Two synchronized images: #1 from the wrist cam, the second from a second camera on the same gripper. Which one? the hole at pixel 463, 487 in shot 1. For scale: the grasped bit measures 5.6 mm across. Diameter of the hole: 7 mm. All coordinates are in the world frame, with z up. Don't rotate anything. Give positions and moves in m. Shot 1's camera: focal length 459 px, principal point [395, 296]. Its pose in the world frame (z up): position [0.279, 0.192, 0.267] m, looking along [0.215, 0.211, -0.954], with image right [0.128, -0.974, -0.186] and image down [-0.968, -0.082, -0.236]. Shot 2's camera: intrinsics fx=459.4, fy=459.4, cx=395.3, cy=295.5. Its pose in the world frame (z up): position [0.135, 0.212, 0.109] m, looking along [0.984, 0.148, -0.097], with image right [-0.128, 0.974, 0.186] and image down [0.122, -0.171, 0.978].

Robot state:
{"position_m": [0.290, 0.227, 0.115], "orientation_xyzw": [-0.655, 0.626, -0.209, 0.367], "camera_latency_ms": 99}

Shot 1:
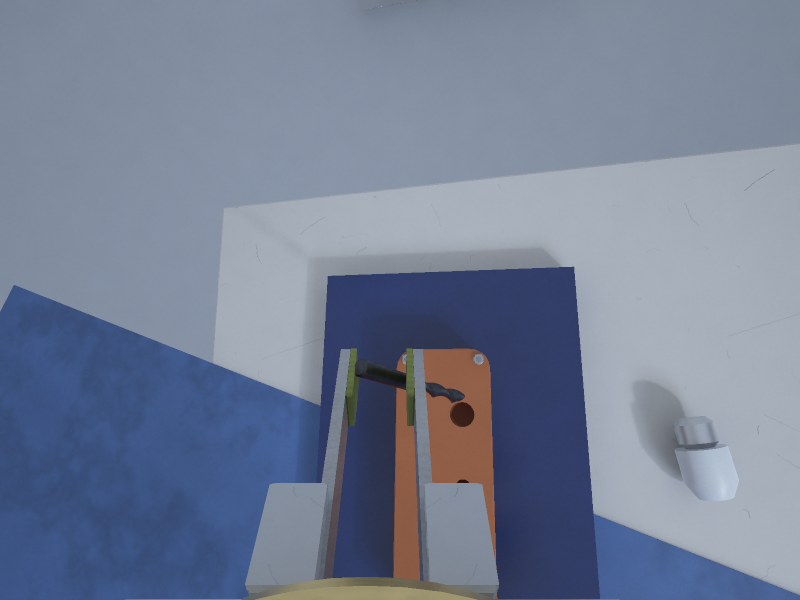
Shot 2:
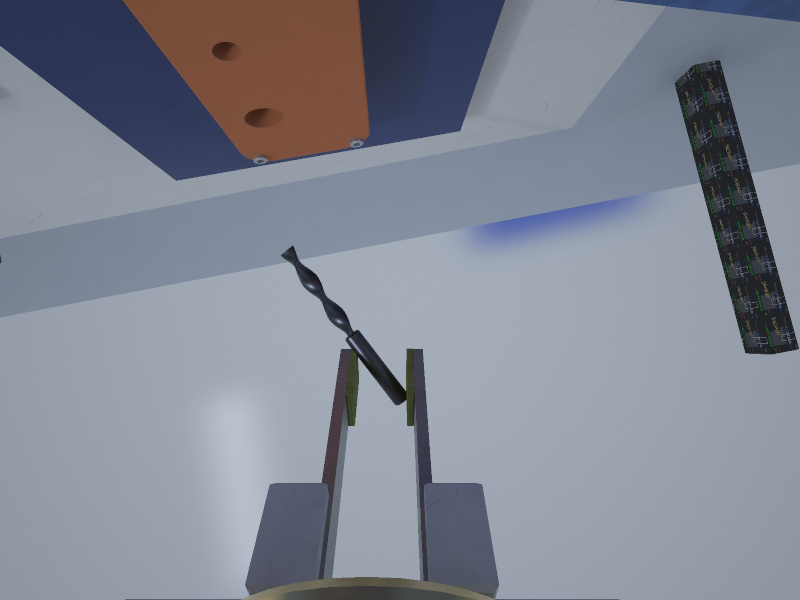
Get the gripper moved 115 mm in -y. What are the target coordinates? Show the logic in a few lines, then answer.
Now at [0.290, 0.227, 0.115]
Move by [0.000, -0.115, 0.000]
x: 0.290 + 0.000 = 0.290
y: 0.227 - 0.115 = 0.112
z: 0.115 + 0.000 = 0.115
Answer: [0.290, 0.112, 0.115]
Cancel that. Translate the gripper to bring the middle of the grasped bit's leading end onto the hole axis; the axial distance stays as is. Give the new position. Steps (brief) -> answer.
Now at [0.290, 0.227, 0.115]
Move by [-0.040, -0.004, 0.000]
x: 0.290 - 0.040 = 0.250
y: 0.227 - 0.004 = 0.223
z: 0.115 + 0.000 = 0.115
Answer: [0.250, 0.223, 0.115]
